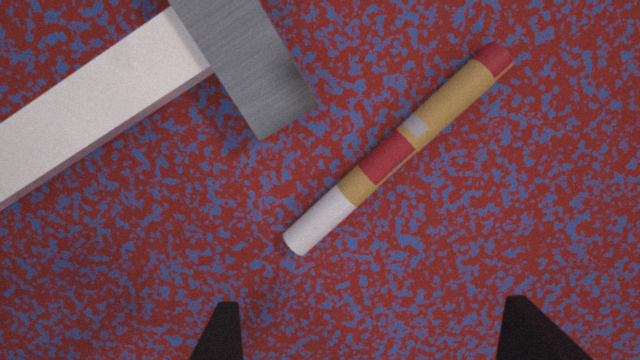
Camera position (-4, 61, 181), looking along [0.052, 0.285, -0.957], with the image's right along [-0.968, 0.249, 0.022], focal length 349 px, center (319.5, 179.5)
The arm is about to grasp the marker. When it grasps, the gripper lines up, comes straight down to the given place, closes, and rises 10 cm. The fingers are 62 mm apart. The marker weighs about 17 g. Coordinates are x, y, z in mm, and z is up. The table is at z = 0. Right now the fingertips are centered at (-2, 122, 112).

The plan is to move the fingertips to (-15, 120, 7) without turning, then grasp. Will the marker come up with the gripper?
Yes.

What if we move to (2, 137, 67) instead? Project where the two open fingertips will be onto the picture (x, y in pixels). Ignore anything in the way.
(266, 284) and (430, 281)

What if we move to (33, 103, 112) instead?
(68, 304) and (340, 298)
